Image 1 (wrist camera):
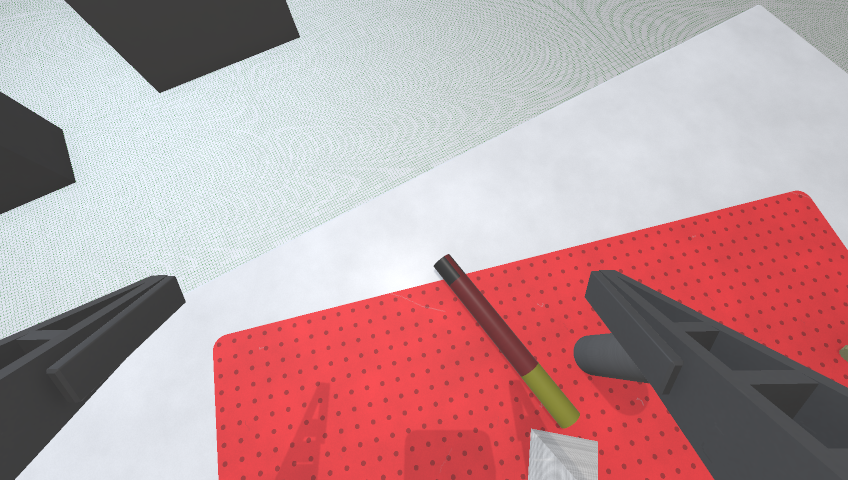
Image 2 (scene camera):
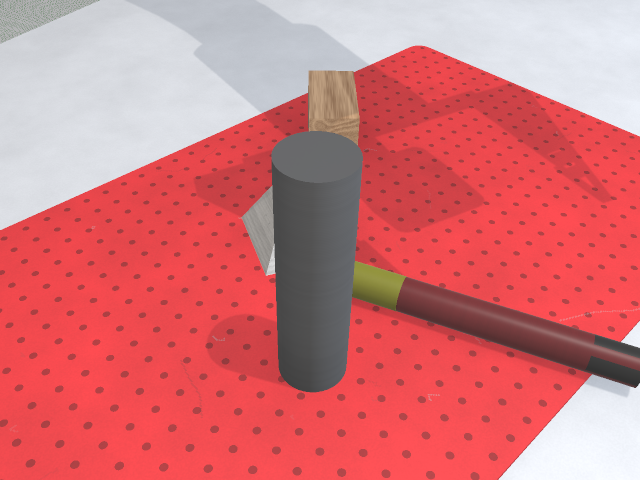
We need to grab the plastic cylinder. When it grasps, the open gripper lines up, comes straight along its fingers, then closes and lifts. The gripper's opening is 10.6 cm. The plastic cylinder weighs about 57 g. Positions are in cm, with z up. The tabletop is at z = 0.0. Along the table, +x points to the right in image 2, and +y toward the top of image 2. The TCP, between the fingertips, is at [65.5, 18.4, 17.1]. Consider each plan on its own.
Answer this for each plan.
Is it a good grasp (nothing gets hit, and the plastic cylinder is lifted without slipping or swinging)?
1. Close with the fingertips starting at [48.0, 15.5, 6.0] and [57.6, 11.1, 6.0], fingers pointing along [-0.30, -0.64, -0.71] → Yes.
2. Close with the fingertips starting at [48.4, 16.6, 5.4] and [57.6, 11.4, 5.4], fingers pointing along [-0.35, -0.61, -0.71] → Yes.
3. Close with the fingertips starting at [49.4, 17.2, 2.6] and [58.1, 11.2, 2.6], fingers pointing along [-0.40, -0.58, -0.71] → No.
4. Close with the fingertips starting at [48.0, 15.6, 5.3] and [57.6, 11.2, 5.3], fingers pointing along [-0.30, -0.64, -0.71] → Yes.
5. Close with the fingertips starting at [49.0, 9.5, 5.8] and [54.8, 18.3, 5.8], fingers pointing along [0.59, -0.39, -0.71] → No.
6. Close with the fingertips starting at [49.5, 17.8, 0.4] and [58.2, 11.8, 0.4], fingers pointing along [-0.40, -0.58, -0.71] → No.
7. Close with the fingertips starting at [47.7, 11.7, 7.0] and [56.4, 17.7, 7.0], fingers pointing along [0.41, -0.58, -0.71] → No.
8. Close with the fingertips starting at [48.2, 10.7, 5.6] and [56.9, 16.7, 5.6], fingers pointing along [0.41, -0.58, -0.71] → Yes.
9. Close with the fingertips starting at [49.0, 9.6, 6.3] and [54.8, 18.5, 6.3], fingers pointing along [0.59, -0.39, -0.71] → No.
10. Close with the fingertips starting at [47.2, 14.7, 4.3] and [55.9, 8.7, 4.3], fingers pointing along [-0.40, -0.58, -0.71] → Yes.
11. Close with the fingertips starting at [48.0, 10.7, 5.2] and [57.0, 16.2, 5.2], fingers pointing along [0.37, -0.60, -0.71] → Yes.
